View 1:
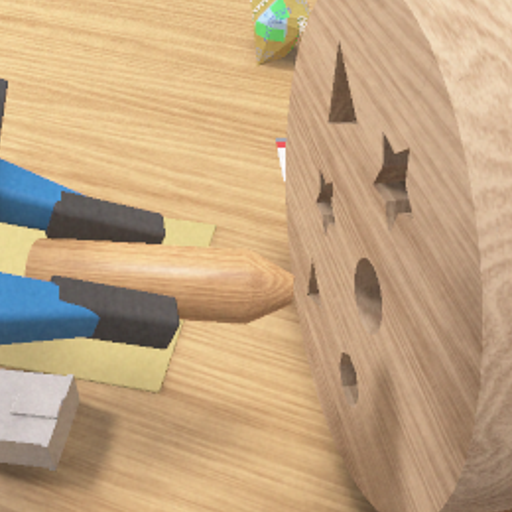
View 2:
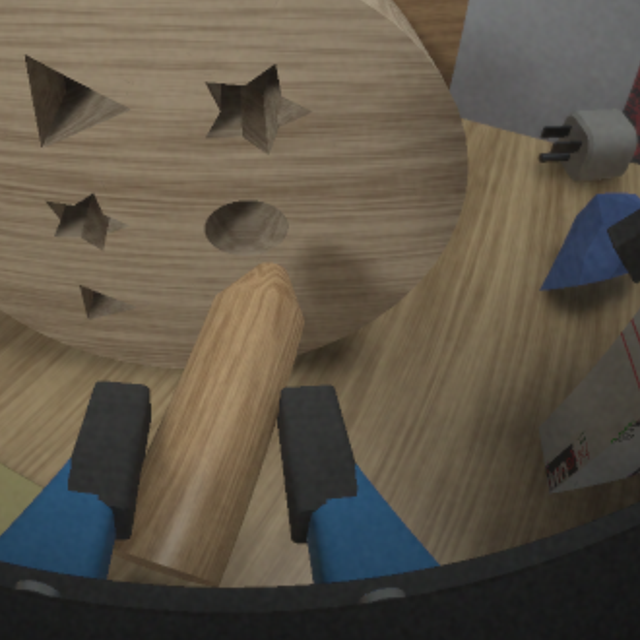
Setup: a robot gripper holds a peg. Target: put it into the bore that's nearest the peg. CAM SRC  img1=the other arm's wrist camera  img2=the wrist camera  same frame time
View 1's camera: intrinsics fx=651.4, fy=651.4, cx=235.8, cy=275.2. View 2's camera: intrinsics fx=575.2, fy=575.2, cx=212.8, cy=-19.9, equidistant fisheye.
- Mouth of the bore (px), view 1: [367, 296]
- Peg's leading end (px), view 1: [293, 289]
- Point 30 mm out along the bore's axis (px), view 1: [253, 310]
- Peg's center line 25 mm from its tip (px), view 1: [190, 283]
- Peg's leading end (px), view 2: [271, 272]
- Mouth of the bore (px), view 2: [246, 229]
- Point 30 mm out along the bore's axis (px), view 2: [249, 332]
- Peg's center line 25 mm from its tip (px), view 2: [236, 376]
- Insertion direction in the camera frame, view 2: [0.02, -0.39, 0.92]
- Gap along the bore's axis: 21.6 mm
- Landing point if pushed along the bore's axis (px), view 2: [266, 200]
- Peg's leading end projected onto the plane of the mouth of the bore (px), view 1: [379, 279]
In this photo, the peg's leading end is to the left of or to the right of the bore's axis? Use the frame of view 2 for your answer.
Right
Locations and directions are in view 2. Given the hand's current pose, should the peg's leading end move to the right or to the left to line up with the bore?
Left
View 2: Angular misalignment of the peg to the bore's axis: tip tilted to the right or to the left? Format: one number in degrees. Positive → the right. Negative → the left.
17
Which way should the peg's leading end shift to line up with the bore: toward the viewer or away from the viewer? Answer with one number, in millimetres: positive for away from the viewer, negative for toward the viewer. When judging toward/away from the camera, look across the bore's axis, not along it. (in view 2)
9.6
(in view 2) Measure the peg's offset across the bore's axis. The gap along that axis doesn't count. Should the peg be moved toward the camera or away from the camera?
away from the camera
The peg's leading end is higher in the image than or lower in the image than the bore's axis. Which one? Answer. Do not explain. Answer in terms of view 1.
Higher
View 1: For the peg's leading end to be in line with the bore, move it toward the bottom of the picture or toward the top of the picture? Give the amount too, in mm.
Down, 3.8 mm
